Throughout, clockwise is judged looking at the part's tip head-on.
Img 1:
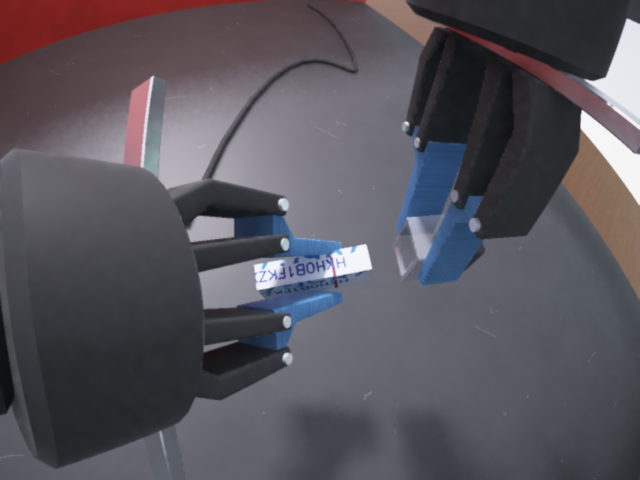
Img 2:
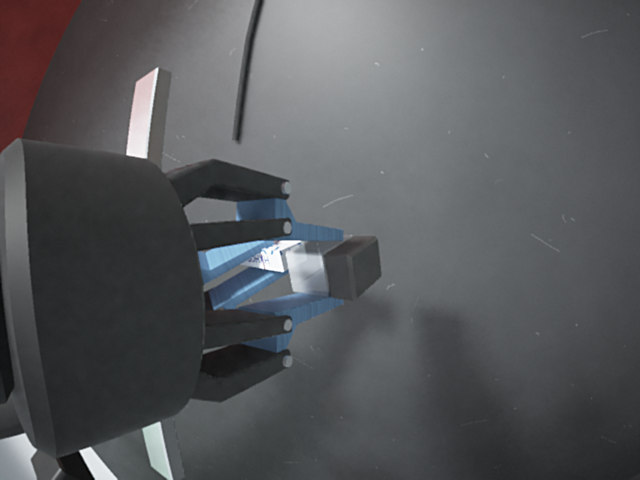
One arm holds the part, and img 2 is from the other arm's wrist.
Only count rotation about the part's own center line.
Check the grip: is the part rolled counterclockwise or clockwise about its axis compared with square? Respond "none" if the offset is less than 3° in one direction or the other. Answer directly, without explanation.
clockwise
